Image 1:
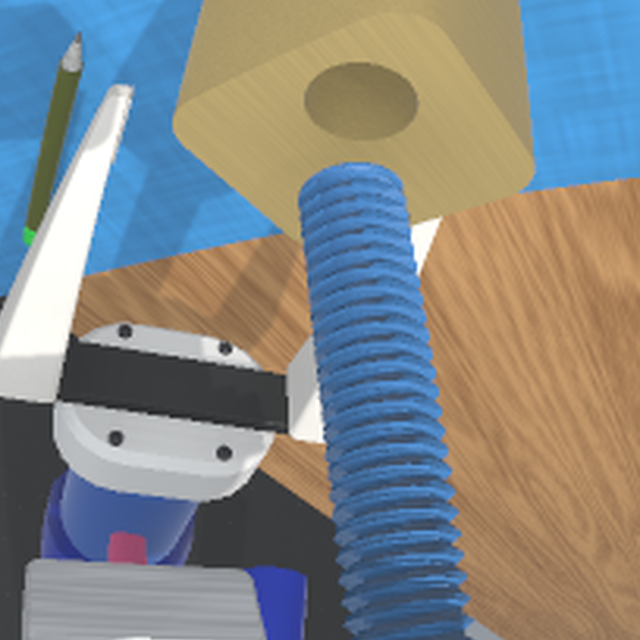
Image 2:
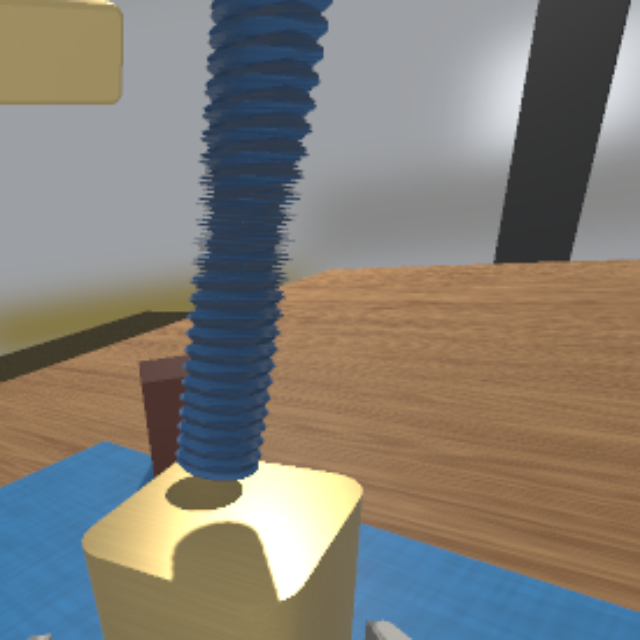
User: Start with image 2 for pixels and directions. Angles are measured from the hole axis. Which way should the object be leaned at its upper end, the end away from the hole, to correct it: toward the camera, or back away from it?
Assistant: Toward the camera
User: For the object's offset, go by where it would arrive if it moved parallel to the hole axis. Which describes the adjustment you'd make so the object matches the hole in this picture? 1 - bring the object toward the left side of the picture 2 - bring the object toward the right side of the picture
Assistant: 1
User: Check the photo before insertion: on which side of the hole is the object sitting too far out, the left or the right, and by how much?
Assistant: The right, 3.7 mm
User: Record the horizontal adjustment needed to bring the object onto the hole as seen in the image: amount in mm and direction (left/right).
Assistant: 3.7 mm left
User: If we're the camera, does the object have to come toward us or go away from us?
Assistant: away from us
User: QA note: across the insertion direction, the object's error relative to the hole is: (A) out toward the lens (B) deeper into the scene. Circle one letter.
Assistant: A
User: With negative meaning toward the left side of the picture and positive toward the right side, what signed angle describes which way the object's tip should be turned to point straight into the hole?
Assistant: +10°
